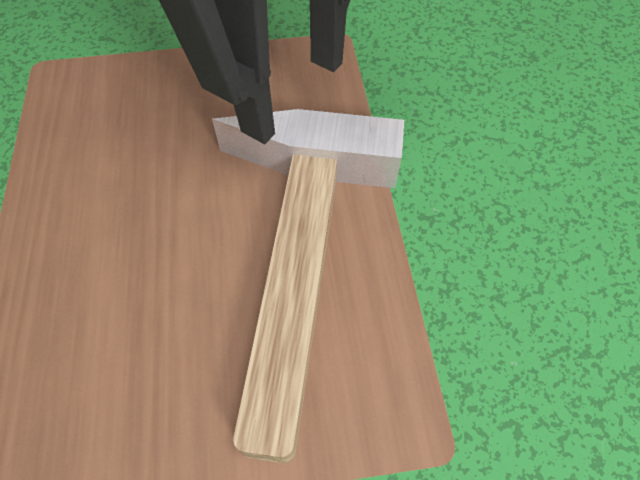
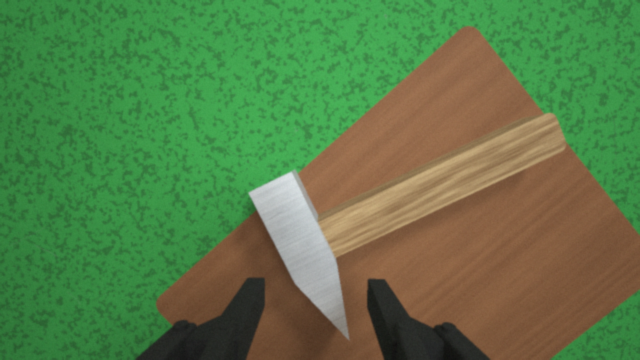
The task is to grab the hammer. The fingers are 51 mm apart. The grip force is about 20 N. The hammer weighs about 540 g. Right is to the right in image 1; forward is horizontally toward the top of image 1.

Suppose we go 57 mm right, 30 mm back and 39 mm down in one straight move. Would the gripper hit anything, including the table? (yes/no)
yes
